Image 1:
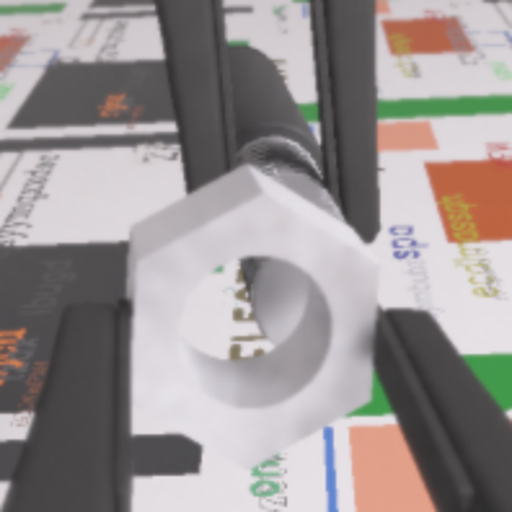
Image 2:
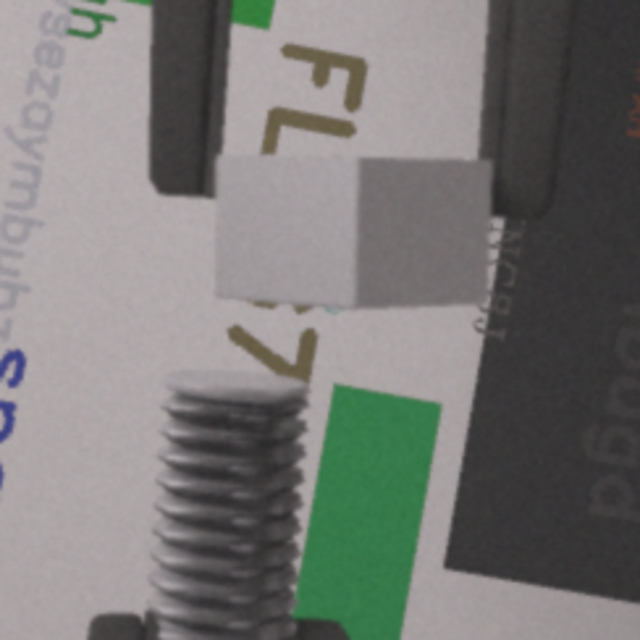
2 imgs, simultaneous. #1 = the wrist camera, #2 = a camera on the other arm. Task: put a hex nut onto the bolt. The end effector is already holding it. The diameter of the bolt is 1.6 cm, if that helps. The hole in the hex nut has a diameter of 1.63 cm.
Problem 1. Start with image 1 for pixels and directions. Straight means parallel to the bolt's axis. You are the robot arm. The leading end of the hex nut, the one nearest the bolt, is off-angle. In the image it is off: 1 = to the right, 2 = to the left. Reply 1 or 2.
2

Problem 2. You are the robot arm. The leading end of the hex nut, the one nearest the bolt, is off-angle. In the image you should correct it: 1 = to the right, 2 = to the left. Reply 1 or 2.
1

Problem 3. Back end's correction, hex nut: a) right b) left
b

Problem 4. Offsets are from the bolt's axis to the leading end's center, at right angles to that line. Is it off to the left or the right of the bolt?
left

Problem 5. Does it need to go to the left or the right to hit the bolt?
right

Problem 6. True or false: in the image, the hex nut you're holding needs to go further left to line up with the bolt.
False

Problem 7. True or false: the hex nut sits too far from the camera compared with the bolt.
False

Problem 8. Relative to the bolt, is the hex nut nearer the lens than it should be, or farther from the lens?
Nearer

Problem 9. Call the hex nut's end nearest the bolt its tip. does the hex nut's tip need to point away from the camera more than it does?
no

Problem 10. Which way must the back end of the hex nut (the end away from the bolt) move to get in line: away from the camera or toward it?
Away from the camera

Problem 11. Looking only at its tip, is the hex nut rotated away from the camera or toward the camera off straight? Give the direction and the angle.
Away from the camera, 2°
